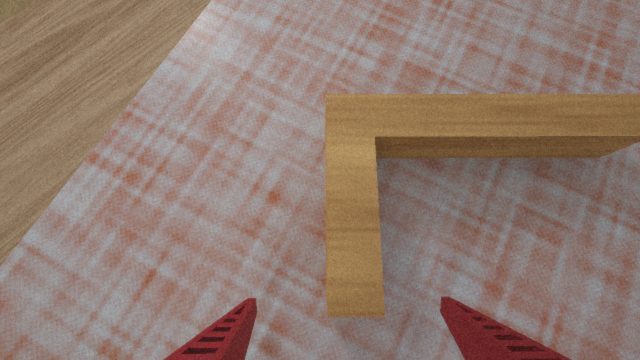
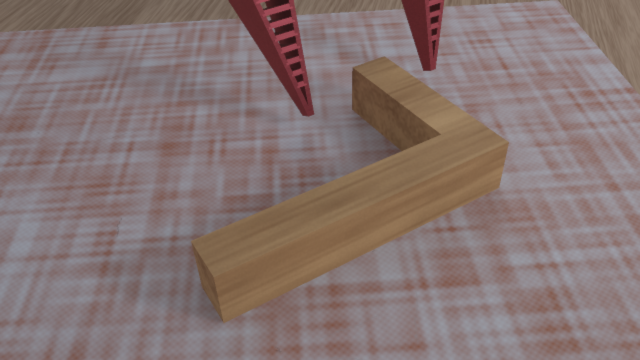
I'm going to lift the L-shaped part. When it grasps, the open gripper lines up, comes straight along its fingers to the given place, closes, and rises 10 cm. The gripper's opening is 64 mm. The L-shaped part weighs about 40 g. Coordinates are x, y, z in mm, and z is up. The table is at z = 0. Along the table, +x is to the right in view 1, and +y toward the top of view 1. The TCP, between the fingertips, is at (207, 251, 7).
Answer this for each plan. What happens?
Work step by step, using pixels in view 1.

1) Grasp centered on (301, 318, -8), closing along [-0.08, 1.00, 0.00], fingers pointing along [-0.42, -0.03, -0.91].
Open fingertips: (526, 85) and (567, 213)
Their height above the table: -8 mm
Way in: a finger hits the table at (602, 213).
Answer: A finger hits the table on the way in.
